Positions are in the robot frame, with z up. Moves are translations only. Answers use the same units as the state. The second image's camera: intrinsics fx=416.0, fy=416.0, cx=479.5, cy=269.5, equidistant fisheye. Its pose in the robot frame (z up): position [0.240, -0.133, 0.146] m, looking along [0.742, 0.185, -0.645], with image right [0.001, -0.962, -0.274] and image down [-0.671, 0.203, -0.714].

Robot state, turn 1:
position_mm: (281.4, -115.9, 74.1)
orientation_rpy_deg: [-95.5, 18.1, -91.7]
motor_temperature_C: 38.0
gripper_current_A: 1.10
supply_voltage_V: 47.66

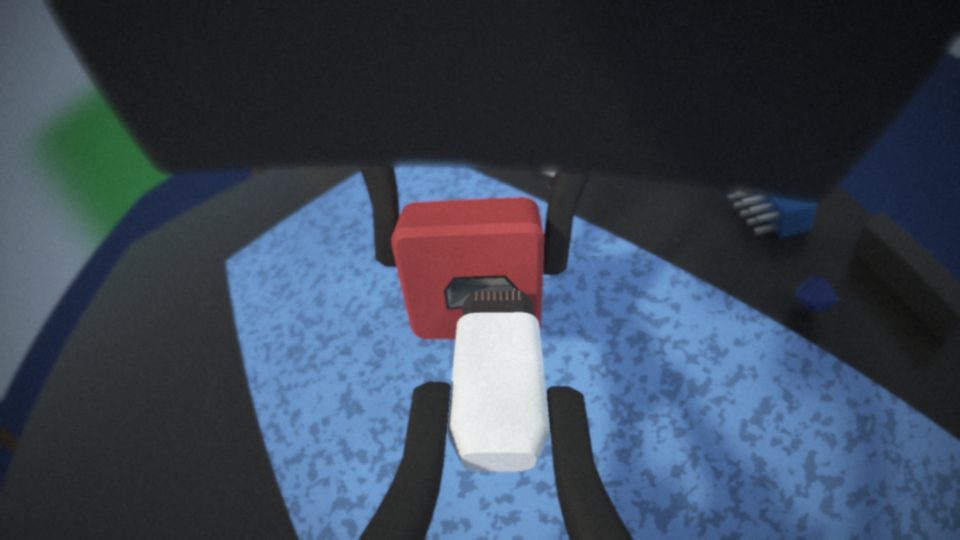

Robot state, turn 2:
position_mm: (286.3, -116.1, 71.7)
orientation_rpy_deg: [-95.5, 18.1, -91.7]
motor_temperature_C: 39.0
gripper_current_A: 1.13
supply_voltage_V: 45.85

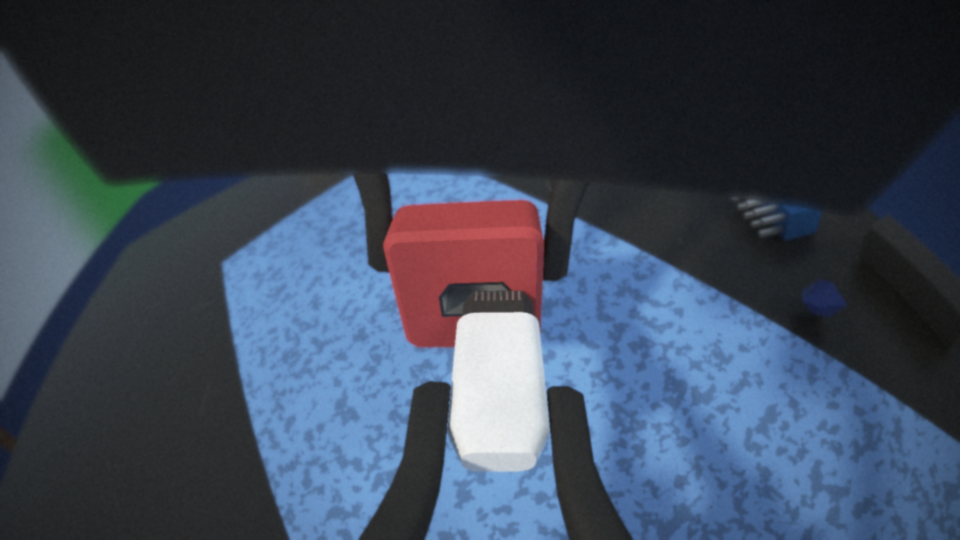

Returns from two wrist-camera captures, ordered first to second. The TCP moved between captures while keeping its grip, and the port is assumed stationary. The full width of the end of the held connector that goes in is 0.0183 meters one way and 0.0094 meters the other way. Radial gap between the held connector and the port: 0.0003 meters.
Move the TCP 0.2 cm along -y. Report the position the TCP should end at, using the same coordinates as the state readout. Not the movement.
(286.3, -118.1, 71.7)

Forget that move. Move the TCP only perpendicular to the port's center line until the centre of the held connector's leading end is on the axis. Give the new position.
(286.5, -111.1, 74.0)
